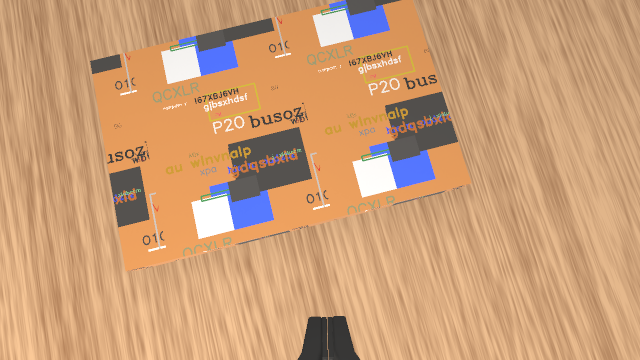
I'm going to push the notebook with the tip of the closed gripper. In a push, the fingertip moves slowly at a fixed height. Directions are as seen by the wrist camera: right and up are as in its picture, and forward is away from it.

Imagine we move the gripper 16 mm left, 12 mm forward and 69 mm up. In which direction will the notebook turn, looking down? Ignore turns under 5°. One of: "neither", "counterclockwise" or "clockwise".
neither

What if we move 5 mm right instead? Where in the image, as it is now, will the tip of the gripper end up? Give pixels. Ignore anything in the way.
(341, 333)

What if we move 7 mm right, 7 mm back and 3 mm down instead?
(347, 349)

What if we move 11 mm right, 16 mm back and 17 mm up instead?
(361, 301)
